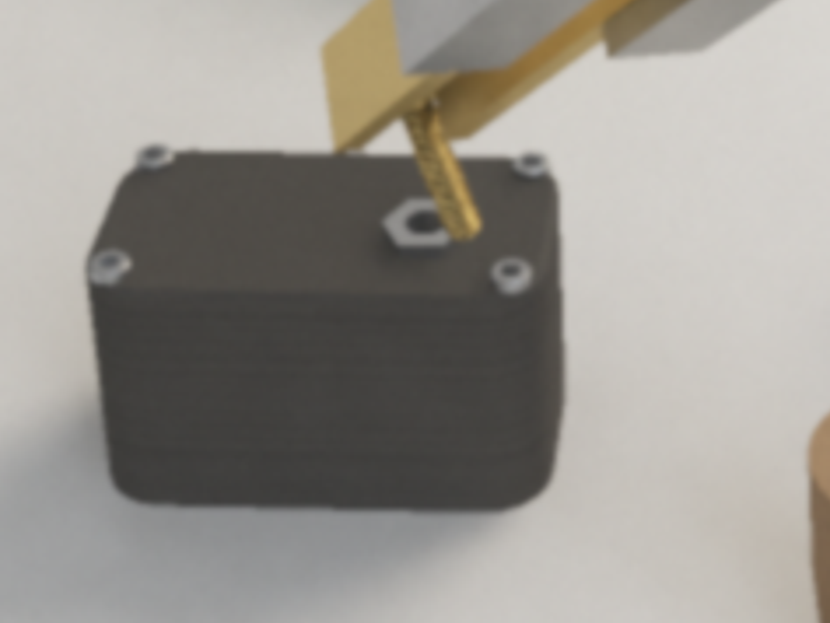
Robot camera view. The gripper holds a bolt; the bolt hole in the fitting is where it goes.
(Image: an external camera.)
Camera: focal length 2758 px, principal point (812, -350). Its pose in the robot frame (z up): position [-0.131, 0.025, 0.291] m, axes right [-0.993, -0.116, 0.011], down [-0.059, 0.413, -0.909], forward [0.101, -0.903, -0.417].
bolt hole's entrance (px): (425, 222)
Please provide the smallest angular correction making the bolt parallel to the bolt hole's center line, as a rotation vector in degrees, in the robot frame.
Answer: [18, -8, 0]
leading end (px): (463, 226)
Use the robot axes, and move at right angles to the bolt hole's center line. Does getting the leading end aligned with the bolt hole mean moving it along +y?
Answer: no
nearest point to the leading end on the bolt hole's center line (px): (422, 173)
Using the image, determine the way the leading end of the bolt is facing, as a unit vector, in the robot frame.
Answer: [-0.14, -0.30, -0.94]
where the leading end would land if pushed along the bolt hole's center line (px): (466, 276)
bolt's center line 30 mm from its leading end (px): (417, 111)
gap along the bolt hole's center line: 10 mm
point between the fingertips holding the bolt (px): (391, 95)
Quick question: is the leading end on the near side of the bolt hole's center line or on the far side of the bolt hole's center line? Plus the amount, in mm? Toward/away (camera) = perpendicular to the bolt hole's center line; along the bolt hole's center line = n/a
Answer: near side, 16 mm
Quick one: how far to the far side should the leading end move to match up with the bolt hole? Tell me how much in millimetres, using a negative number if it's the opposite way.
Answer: 16
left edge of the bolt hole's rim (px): (404, 224)
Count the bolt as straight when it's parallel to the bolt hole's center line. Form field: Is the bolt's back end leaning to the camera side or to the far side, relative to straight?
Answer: The back end leans 15.0° to the camera side.
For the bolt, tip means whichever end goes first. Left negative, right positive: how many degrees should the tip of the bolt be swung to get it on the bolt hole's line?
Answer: -12.2°
